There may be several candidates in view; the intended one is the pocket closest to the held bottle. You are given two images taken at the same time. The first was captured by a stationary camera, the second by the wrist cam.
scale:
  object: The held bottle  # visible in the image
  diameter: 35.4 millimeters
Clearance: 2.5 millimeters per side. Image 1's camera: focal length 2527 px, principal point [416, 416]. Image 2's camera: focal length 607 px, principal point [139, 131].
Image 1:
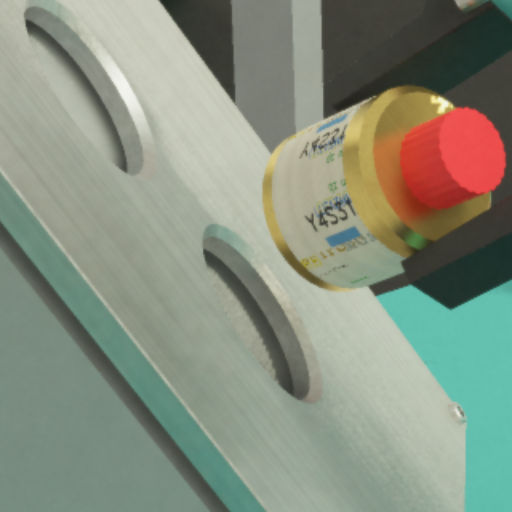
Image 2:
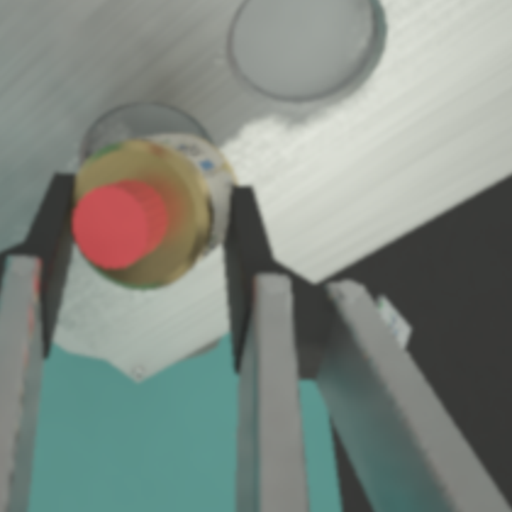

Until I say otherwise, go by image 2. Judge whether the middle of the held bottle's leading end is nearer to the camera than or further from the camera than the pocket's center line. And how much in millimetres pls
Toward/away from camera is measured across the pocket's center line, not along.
5.0 mm nearer
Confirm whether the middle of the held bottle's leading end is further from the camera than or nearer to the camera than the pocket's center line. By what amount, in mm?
5.0 mm nearer
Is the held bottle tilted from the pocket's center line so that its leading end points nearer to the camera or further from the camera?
Further
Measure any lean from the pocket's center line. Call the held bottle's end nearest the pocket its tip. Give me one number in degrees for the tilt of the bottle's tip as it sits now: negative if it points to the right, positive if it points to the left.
-19.7°
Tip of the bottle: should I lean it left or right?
Left.
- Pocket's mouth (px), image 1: [263, 313]
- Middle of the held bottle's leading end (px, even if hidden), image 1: [323, 213]
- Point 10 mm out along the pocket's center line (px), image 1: [301, 290]
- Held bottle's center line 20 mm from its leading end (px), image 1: [383, 187]
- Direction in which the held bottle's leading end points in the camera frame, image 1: [-0.65, 0.20, 0.73]
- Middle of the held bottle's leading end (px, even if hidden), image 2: [180, 194]
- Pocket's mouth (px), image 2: [147, 162]
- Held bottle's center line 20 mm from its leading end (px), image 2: [155, 206]
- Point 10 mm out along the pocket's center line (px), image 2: [145, 181]
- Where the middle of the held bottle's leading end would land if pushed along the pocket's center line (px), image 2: [180, 151]
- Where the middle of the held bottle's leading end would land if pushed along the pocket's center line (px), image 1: [235, 267]
